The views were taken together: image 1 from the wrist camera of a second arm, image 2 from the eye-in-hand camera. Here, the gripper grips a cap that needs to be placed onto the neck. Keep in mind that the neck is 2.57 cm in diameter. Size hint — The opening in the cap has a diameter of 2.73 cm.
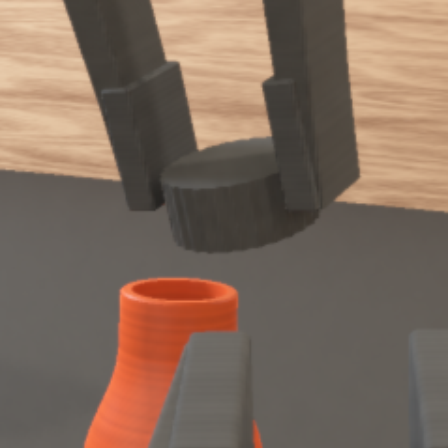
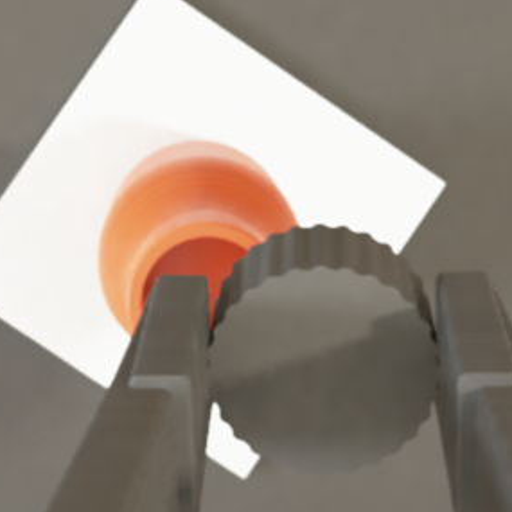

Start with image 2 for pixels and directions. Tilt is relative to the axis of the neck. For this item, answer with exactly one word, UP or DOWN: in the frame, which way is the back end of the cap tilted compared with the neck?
DOWN
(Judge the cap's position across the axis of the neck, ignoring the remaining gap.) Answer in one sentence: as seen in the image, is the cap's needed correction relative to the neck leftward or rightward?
Its needed correction is leftward.
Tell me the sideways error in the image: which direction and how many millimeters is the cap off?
Right, 16.5 mm
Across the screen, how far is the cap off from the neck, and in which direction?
16.5 mm to the right
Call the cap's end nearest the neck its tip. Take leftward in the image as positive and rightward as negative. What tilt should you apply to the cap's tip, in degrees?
6°
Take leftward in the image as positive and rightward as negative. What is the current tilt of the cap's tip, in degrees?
-6°
